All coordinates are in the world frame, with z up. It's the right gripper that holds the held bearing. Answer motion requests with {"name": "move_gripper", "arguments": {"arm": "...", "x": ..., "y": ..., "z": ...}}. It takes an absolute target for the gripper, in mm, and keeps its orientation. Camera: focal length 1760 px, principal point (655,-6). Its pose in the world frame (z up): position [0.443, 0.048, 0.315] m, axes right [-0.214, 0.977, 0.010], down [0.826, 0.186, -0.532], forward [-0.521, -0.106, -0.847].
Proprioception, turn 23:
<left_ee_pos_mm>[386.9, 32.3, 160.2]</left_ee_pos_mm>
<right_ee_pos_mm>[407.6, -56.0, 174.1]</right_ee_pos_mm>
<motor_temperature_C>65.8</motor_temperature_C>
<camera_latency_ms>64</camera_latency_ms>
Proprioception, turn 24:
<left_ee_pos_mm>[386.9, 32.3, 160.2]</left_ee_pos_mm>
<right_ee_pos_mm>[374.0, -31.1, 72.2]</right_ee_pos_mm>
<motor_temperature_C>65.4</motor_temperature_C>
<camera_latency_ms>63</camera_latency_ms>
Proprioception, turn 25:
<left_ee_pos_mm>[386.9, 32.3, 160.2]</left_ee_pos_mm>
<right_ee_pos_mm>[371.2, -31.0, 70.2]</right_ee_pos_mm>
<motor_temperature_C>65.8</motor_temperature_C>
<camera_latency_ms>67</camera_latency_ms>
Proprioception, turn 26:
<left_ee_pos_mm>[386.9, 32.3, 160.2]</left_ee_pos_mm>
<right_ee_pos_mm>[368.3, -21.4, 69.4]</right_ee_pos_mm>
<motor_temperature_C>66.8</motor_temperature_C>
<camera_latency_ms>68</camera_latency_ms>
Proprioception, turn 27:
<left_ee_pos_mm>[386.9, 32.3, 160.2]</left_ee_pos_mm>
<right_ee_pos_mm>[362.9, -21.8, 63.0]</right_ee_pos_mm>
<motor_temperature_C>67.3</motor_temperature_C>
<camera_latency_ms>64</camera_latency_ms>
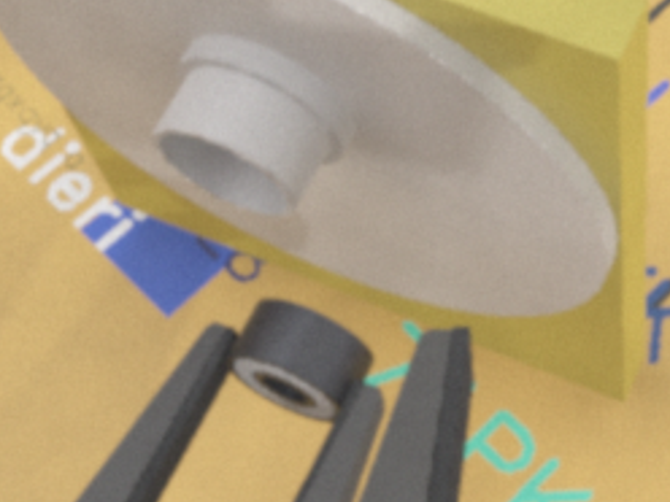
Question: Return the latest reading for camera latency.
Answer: 64 ms
